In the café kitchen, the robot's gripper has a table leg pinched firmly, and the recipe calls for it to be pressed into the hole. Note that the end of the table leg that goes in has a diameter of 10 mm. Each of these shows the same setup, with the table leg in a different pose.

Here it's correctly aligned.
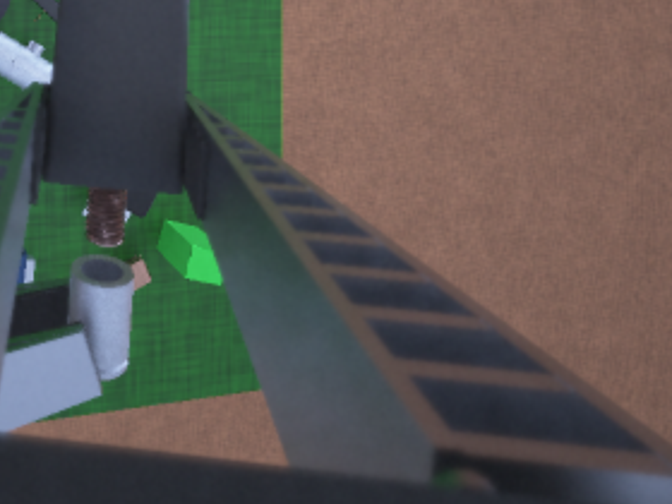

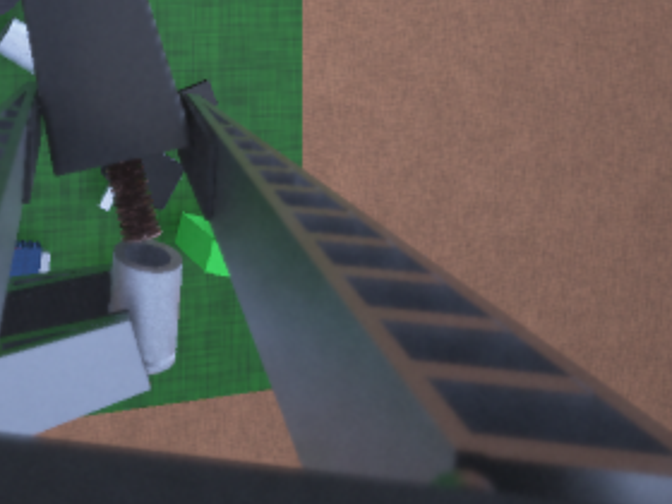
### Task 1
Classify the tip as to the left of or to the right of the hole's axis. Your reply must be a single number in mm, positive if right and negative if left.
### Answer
-1.5
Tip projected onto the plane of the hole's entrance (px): (141, 245)

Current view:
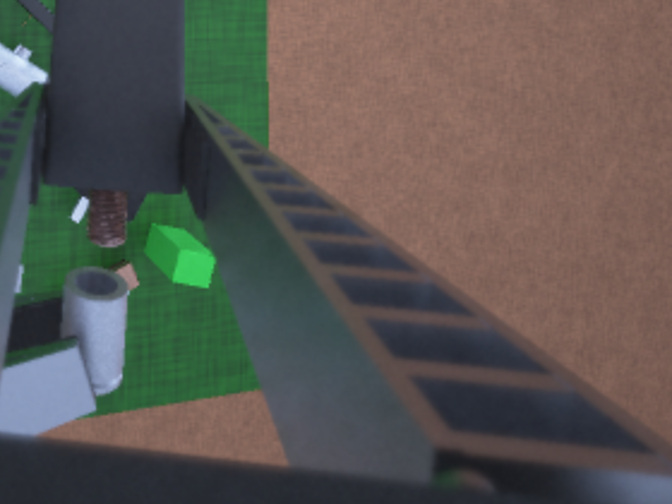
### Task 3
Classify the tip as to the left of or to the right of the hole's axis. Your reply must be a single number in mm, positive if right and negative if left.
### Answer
+1.7
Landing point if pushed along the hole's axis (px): (103, 278)

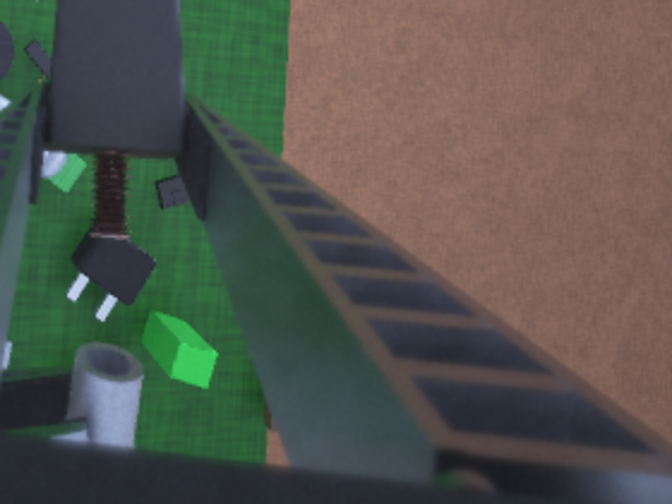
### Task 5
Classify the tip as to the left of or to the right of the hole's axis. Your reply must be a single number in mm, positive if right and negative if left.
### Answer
-4.0
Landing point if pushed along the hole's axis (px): (92, 357)
